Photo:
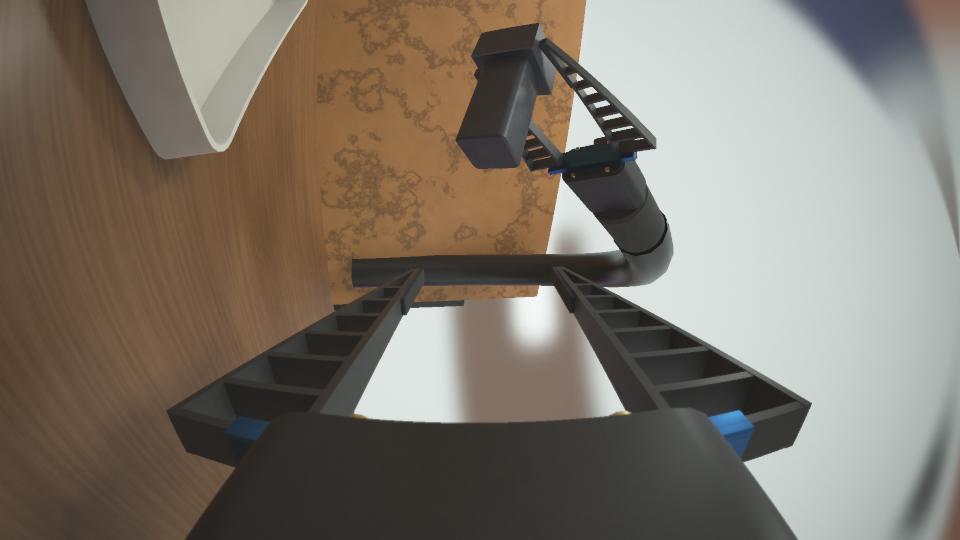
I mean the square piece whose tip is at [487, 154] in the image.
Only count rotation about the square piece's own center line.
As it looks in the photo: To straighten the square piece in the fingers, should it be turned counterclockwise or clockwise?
counterclockwise
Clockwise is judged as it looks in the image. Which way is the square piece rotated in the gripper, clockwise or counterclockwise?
clockwise
